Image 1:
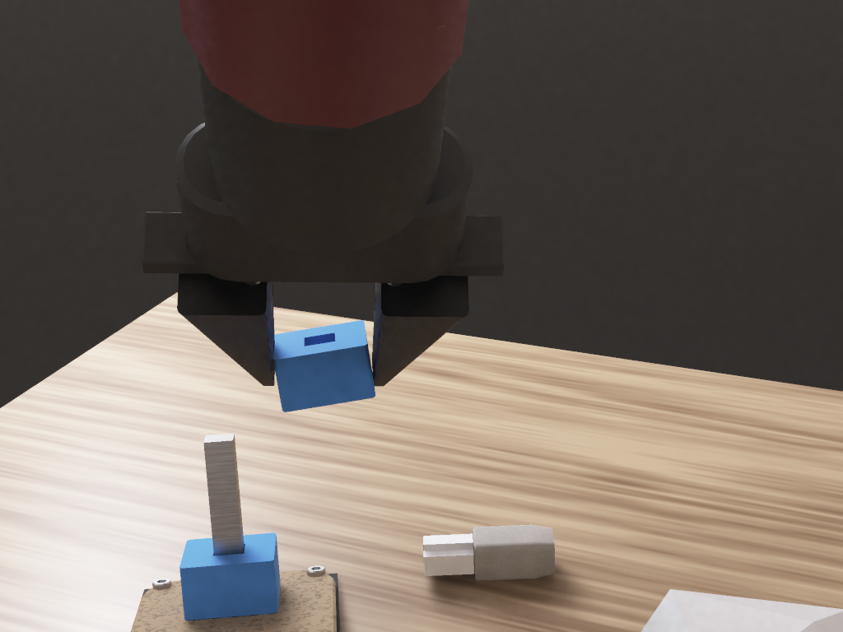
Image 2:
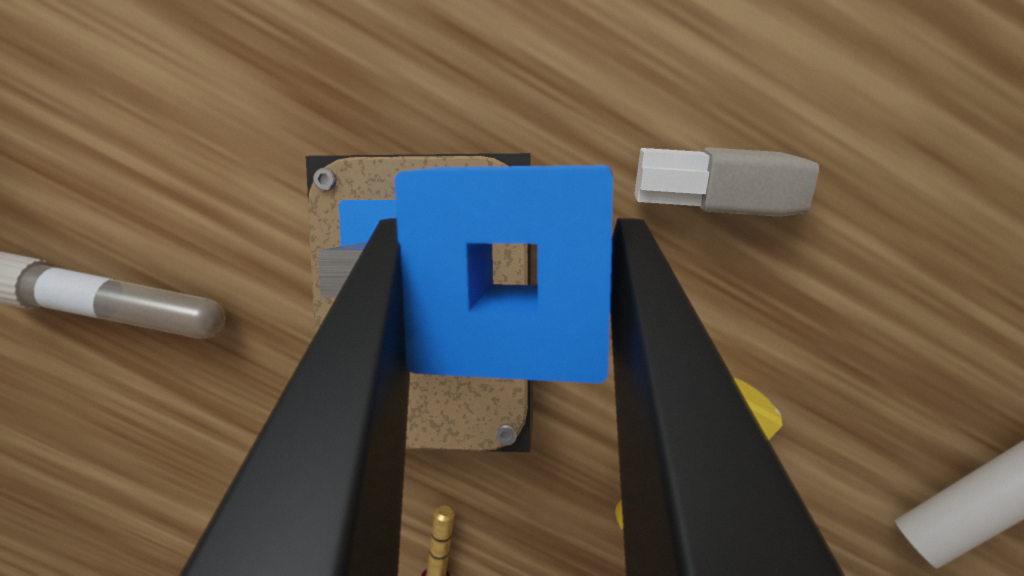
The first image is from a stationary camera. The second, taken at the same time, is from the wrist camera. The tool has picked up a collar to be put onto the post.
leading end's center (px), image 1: (328, 390)
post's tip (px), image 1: (219, 438)
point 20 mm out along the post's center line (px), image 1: (212, 368)
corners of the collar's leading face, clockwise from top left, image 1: (283, 384), (372, 370), (376, 397), (282, 413)
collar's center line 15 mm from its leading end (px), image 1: (319, 340)
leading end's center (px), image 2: (521, 256)
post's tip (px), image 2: (342, 274)
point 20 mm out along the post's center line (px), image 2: (286, 291)
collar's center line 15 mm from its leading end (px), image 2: (502, 278)
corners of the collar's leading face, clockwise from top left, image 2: (432, 167), (613, 164), (608, 343), (440, 336)
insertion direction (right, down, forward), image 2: [0.08, -0.14, 0.99]
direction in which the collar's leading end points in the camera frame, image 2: [0.17, -0.24, 0.96]
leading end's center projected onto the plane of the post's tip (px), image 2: (525, 250)
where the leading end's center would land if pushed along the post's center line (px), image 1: (331, 425)
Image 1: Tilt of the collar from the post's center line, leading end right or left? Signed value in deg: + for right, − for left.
5
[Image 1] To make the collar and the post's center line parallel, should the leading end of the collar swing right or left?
left
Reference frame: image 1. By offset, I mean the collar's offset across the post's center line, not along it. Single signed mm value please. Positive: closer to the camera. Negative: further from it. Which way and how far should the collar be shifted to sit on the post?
3
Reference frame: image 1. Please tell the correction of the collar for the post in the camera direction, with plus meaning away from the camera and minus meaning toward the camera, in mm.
-3 mm
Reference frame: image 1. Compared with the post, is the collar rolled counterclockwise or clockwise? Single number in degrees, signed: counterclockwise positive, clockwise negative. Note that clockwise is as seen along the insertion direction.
0
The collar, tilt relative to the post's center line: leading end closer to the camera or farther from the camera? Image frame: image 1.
farther
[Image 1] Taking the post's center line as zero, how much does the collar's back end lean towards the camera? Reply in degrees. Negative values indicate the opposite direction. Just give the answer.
5
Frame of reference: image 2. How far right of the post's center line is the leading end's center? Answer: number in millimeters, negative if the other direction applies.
31
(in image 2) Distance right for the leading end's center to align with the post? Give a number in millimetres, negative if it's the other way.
-31
